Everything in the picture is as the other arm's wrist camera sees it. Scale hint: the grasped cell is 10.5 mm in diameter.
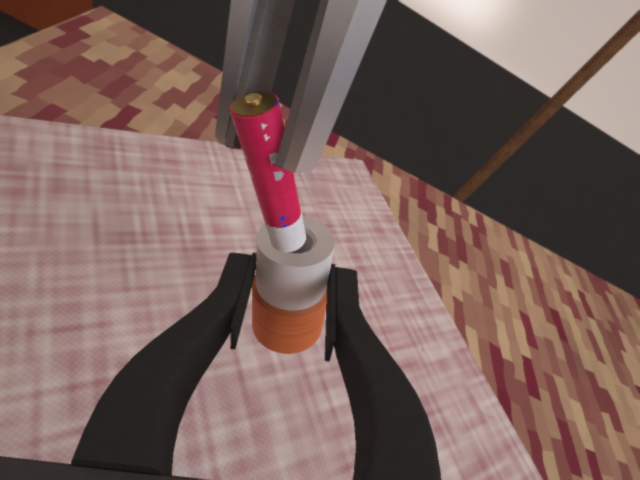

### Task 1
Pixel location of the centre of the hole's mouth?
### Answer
(295, 238)
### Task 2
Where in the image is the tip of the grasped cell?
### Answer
(288, 239)
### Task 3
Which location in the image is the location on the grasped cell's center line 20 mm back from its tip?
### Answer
(275, 188)
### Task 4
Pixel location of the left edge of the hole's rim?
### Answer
(278, 237)
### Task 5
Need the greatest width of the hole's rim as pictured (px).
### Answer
36 px
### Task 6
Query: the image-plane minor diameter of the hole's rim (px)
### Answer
23 px
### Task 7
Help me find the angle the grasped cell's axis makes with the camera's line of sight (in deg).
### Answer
42°
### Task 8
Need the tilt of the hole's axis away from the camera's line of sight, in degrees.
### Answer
49°
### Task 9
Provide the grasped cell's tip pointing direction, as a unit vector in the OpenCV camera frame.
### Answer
[0.11, 0.65, 0.75]
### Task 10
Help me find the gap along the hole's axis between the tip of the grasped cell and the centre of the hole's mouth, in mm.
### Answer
7.7 mm
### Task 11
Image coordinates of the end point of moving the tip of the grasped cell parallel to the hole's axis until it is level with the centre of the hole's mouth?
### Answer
(287, 258)
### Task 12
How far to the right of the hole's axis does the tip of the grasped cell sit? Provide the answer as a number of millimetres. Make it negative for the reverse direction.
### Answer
-2.2
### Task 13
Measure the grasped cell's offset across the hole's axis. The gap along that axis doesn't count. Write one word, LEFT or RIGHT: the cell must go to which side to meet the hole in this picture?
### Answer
RIGHT
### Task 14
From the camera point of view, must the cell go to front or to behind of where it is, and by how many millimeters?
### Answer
To behind, 9.3 mm
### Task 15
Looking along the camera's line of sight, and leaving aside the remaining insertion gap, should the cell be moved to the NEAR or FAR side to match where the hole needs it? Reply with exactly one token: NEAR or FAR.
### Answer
FAR
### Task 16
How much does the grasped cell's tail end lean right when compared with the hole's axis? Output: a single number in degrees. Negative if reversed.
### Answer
-13
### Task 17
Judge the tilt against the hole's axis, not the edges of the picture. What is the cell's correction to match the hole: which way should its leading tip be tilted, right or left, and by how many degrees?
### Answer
Left, 13 degrees
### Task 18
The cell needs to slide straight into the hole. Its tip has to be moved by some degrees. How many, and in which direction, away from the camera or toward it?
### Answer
8 degrees, toward the camera.
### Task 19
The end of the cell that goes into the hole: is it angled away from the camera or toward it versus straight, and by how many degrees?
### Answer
Away from the camera, 8°
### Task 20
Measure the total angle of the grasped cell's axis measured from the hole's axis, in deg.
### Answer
15°
